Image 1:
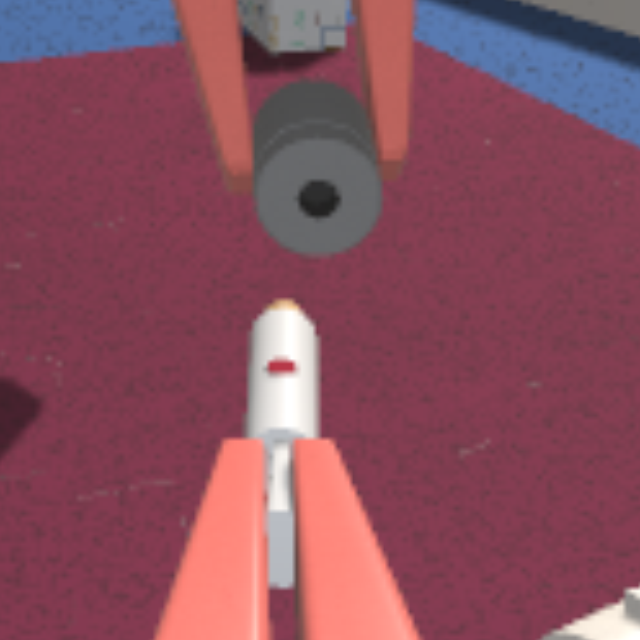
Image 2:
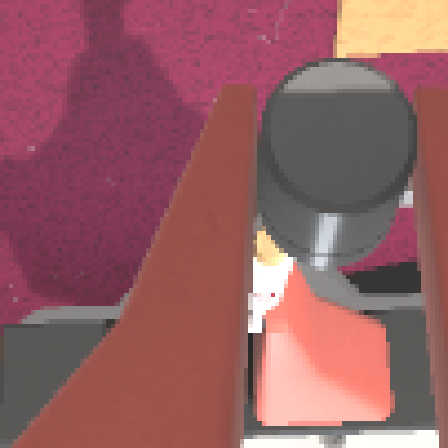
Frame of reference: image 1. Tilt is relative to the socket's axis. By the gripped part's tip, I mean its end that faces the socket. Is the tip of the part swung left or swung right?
It's swung right.

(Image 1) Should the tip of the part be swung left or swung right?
It should be swung left.

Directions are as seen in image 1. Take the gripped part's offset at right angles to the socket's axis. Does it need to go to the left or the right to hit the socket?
right

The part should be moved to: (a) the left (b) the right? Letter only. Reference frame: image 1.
b

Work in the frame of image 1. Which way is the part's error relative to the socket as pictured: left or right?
Left

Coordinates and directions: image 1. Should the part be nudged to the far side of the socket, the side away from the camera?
No

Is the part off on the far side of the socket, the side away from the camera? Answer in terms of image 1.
Yes
